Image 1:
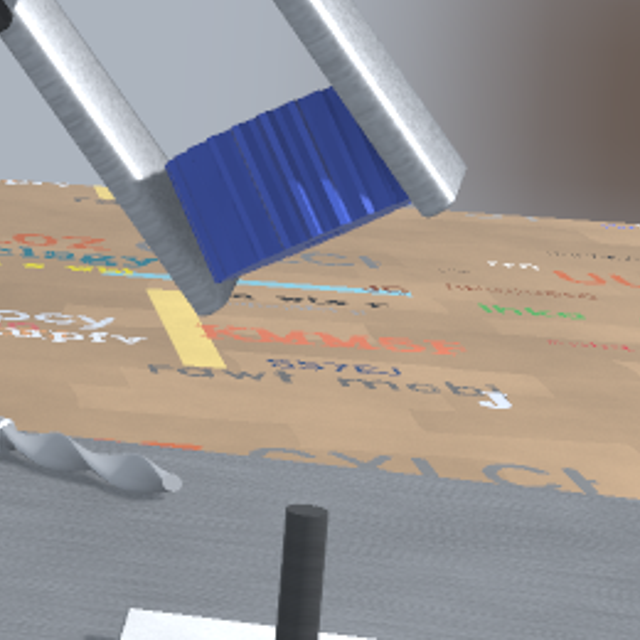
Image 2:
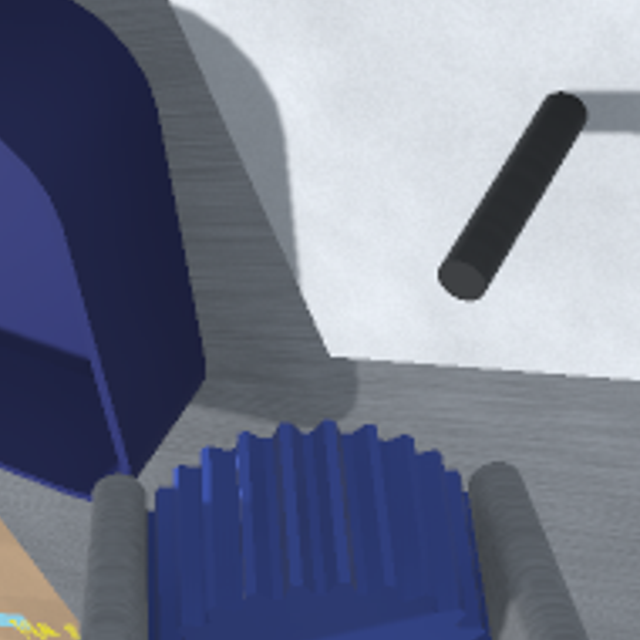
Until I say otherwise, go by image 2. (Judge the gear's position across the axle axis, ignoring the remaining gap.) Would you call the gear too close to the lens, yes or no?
Yes

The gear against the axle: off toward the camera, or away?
toward the camera

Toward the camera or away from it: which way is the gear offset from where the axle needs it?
Toward

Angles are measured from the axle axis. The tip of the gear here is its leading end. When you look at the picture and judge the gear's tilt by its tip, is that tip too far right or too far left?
The tip is too far left.

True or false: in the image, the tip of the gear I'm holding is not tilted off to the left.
False

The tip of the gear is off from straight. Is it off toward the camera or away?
away
